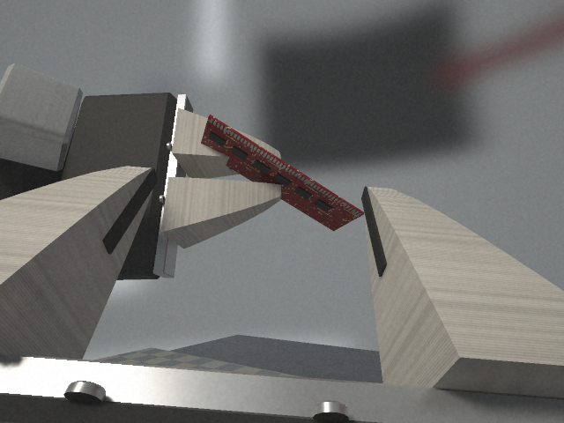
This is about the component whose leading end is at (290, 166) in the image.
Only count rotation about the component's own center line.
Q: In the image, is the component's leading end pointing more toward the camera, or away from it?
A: toward
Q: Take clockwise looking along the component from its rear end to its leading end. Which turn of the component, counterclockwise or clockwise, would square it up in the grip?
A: clockwise
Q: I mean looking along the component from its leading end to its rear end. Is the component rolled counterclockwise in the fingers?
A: no
